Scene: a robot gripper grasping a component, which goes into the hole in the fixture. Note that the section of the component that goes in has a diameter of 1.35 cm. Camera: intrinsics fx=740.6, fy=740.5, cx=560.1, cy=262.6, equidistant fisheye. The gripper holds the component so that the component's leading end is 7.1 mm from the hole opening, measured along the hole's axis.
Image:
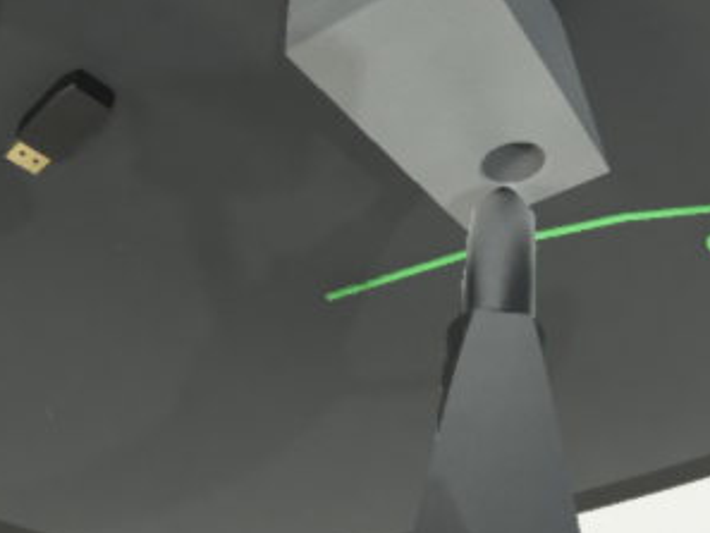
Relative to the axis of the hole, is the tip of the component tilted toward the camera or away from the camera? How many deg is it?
away, 16 deg
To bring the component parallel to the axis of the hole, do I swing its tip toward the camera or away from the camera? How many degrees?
toward, 16 deg
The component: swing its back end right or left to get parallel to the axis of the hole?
right
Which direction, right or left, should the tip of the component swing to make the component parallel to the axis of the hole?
left
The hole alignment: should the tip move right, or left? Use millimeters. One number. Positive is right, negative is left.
4
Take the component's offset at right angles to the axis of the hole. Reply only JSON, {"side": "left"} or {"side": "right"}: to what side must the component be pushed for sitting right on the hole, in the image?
{"side": "right"}
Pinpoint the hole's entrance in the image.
[514, 166]
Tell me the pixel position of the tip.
[504, 196]
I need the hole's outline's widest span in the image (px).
64 px
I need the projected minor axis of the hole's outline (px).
40 px
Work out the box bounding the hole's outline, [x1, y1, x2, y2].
[482, 144, 545, 186]
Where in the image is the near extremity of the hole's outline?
[510, 145]
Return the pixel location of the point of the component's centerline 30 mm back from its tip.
[498, 300]
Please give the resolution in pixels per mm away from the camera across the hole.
2.9
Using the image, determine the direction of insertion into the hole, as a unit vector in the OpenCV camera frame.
[-0.21, -0.84, 0.51]
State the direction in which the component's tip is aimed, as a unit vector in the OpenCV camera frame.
[-0.02, -0.70, 0.72]
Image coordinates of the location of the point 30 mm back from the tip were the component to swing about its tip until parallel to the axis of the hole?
[530, 320]
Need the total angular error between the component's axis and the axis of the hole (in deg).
18 deg
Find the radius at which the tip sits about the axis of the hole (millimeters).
4 mm
